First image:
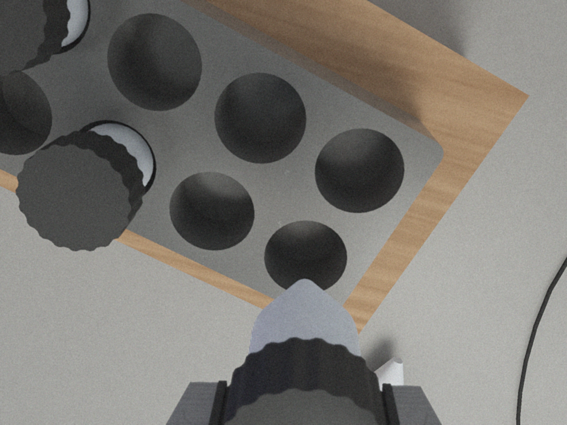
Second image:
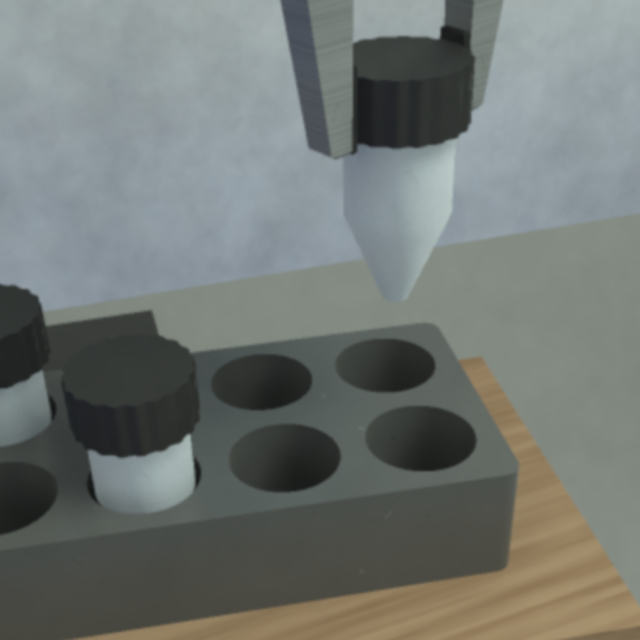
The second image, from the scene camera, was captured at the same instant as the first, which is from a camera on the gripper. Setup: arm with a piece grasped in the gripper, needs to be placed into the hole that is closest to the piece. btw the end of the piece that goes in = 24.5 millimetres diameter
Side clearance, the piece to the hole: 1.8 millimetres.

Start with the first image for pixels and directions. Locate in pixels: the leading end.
(304, 288)

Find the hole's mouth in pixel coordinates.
(305, 258)

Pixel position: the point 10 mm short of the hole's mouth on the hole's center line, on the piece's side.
(305, 273)

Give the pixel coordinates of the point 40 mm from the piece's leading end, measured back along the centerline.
(304, 393)

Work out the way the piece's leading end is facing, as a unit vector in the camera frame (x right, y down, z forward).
[0.04, -0.39, 0.92]

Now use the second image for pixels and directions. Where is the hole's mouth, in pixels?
(420, 437)

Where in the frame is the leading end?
(394, 295)

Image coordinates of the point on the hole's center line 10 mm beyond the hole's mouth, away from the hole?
(421, 404)

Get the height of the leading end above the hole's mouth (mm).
37 mm

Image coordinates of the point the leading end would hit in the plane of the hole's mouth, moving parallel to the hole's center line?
(392, 420)

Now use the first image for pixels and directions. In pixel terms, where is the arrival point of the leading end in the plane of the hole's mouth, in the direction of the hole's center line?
(305, 231)

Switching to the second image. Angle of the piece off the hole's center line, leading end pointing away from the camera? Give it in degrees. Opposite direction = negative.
0

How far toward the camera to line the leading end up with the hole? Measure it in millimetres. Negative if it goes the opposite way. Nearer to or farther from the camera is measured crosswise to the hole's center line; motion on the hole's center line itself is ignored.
7

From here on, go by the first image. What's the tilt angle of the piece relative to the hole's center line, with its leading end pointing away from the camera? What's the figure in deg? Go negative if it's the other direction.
0
